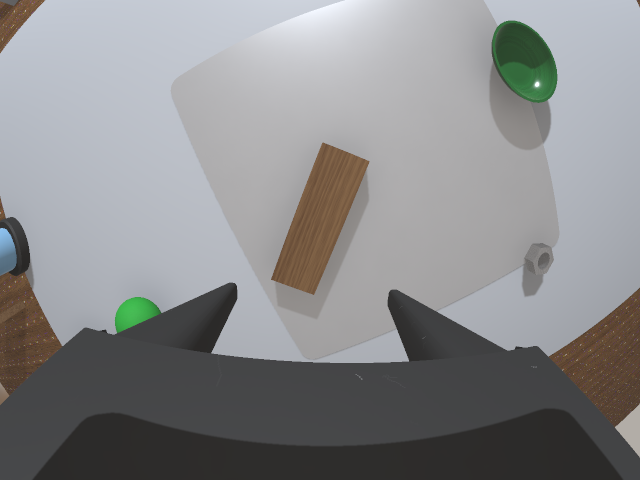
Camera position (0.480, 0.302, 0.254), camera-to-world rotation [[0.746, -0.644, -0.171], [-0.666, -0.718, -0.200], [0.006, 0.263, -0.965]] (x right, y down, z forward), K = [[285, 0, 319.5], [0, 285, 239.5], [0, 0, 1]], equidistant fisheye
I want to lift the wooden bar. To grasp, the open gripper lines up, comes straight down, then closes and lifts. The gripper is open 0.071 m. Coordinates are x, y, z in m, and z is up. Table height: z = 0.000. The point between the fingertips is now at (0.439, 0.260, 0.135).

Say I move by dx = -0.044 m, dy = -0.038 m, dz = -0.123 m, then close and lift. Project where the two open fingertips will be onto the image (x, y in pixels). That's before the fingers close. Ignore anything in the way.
(269, 290) and (345, 293)

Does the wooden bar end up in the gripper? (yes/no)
no
